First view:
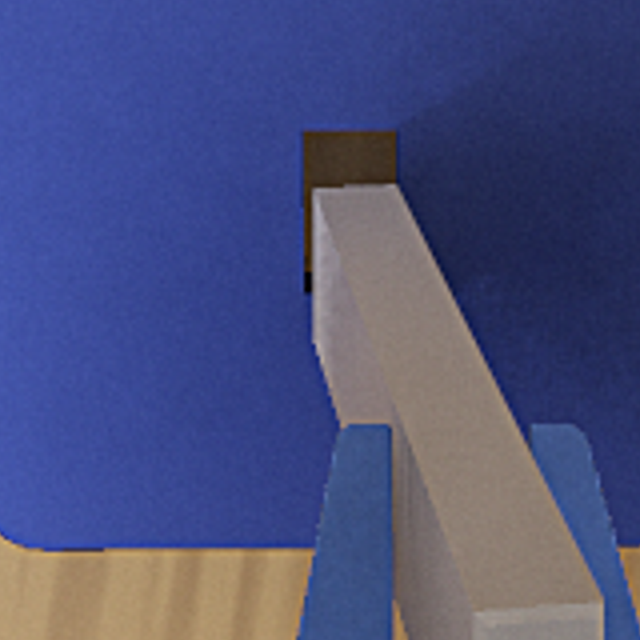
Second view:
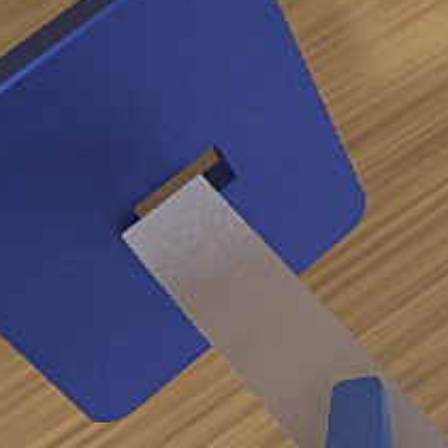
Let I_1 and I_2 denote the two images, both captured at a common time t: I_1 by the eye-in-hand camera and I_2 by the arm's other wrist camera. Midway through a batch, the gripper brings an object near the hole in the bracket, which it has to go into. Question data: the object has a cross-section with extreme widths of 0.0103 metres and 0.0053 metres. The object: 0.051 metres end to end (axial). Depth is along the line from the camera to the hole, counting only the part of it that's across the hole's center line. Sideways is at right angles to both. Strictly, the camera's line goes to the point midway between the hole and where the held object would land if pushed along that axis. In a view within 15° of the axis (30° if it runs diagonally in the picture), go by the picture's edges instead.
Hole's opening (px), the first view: x=350, y=212
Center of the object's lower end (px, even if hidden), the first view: x=353, y=260
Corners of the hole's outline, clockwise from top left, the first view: x=301, y=130, x=397, y=130, x=397, y=293, x=304, y=293
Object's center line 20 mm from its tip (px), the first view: x=406, y=394
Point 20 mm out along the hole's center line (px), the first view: x=351, y=343
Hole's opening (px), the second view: x=186, y=192
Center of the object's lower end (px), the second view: x=167, y=214
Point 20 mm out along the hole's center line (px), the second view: x=291, y=304
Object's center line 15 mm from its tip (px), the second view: x=249, y=306
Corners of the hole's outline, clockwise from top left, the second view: x=133, y=208, x=216, y=143, x=236, y=177, x=157, y=240
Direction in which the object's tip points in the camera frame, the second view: [-0.61, -0.59, 0.53]
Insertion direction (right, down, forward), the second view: [-0.57, -0.52, 0.64]
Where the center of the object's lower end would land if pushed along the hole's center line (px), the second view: x=164, y=211
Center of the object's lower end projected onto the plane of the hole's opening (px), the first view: x=353, y=257

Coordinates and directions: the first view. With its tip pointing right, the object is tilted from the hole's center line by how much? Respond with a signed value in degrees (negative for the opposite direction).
-8

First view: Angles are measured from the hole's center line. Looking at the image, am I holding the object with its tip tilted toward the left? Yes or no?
Yes

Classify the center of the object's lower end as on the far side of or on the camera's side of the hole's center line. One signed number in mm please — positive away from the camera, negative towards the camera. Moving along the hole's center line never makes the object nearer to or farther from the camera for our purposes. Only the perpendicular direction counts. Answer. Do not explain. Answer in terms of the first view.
3.0

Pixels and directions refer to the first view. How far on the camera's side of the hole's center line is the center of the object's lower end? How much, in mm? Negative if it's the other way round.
-3.0

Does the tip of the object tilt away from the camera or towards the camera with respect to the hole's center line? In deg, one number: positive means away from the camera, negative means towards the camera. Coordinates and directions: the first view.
0

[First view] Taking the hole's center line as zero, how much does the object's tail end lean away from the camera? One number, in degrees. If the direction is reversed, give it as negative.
0
